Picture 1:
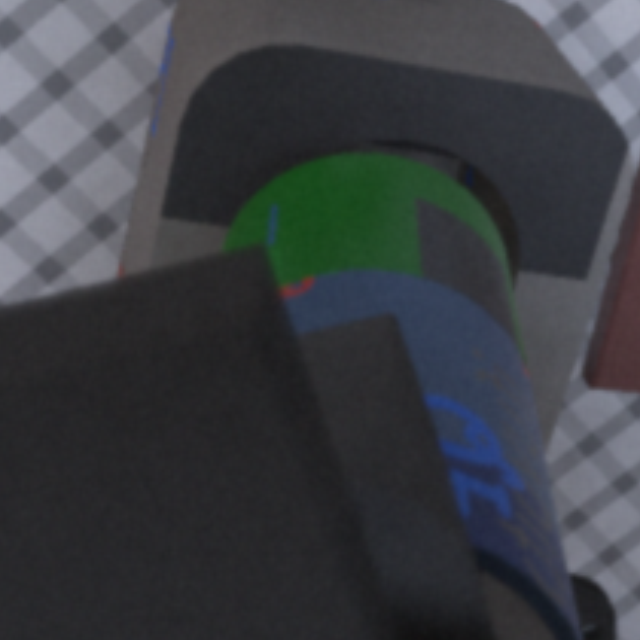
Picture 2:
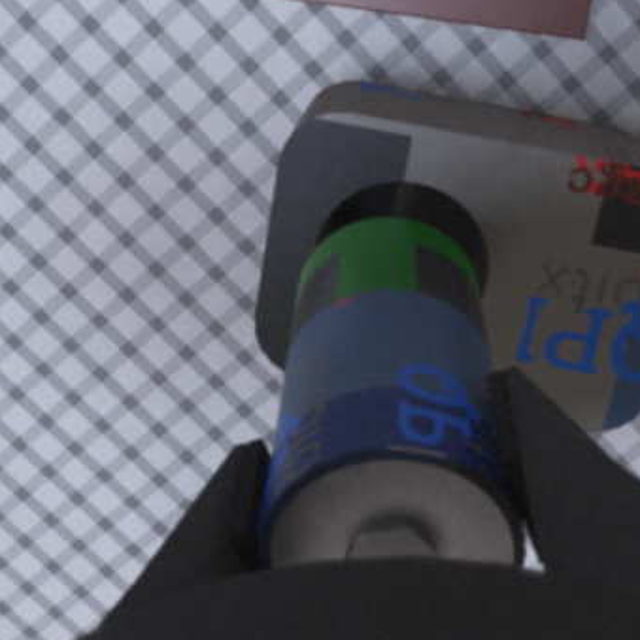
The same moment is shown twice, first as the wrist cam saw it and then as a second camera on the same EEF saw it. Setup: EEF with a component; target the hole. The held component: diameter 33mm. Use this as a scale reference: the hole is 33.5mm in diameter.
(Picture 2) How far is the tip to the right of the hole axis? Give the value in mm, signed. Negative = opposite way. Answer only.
-2

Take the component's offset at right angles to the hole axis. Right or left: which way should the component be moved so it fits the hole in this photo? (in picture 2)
right

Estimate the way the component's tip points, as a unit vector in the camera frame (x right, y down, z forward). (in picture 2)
[0.01, -0.39, 0.92]

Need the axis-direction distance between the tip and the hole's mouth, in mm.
7

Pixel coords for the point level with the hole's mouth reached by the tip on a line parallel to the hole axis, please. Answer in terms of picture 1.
(354, 254)

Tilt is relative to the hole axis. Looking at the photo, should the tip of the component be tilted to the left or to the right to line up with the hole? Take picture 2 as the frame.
To the right.

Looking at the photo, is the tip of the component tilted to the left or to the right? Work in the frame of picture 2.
To the left.

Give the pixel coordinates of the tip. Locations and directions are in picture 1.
(362, 281)

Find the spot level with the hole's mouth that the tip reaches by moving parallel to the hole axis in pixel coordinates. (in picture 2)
(389, 283)

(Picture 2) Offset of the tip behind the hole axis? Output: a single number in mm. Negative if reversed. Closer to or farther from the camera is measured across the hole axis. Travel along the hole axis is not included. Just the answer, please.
4

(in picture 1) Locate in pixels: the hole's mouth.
(382, 269)

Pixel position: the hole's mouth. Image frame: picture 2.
(400, 266)

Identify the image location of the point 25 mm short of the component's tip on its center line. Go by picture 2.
(389, 379)

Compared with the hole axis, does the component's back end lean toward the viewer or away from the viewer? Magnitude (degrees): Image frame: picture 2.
8 degrees away

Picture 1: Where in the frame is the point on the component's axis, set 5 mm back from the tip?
(363, 305)

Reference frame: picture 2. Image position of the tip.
(388, 297)

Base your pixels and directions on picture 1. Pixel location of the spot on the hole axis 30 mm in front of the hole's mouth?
(431, 412)
